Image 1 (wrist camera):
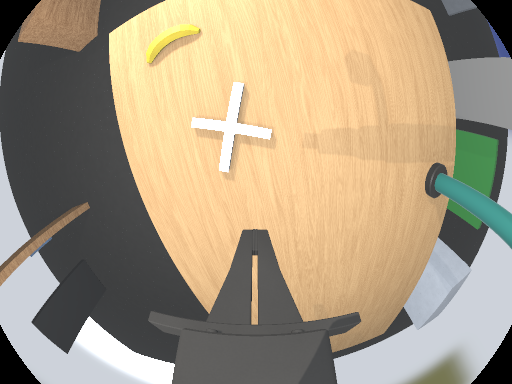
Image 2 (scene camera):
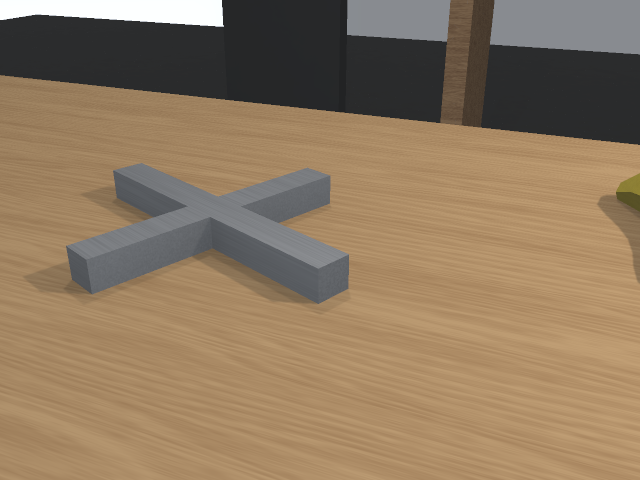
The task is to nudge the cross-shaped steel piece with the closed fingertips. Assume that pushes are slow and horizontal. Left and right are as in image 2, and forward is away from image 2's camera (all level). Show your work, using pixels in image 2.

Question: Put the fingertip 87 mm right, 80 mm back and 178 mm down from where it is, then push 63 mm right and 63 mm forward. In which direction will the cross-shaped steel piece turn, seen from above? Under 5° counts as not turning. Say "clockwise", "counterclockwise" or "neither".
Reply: Center of mass: (215, 221)
Path: (215, 318) to (389, 237)
Looking along the push, its line passes 59 mm right of the center of mass.
Pushing on the right turns it counterclockwise.
Answer: counterclockwise
